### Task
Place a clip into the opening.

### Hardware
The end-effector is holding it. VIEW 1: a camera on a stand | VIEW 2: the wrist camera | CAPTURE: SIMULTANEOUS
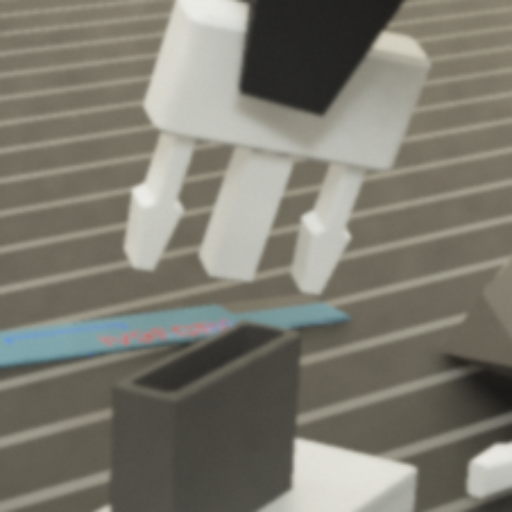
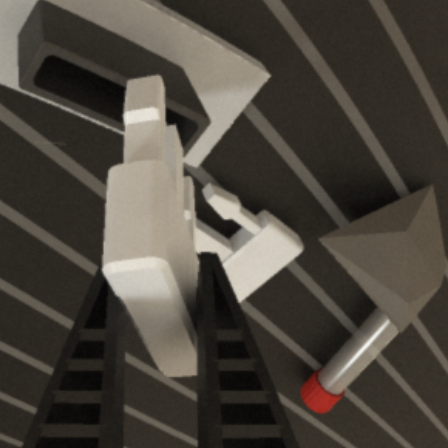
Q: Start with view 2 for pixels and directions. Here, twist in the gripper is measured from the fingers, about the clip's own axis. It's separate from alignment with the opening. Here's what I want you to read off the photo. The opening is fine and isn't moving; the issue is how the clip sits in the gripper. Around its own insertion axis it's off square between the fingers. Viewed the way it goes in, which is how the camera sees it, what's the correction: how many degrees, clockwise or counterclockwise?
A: 13 degrees clockwise

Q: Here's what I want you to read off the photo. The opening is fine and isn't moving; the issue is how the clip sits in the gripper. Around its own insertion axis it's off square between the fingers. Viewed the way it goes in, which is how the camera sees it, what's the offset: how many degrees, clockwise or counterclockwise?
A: 13 degrees counterclockwise

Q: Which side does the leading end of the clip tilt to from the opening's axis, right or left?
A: right

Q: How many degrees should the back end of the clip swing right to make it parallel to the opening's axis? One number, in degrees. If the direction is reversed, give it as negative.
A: 14

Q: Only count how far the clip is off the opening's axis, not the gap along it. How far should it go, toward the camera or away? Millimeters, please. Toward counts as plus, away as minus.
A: +4 mm

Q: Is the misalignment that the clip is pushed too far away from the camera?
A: Yes

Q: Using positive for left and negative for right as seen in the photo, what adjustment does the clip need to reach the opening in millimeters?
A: +6 mm

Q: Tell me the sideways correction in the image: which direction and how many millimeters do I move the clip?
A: Left, 6 mm

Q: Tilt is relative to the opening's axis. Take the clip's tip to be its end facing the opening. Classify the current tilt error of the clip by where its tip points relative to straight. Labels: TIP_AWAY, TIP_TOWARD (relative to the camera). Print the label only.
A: TIP_TOWARD

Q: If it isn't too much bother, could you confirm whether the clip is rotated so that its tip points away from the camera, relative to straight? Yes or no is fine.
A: No

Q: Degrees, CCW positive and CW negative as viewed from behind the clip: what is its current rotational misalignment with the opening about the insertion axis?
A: -42°

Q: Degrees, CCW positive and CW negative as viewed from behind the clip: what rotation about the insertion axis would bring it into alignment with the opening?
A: 42°
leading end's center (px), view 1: (224, 271)
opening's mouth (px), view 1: (211, 356)
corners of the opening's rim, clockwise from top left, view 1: (127, 383), (246, 323), (288, 332), (171, 393)
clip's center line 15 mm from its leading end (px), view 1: (253, 185)
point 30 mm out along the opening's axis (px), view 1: (219, 162)
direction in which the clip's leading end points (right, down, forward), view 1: [-0.34, 0.78, 0.52]
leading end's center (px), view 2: (163, 137)
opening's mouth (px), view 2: (119, 103)
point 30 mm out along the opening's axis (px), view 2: (145, 189)
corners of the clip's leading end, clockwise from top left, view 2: (126, 80), (160, 74), (194, 186), (165, 190)
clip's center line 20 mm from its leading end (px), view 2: (163, 221)
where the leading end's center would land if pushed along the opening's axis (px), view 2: (152, 109)
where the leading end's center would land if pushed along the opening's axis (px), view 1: (221, 343)

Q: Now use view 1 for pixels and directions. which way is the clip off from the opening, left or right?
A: right
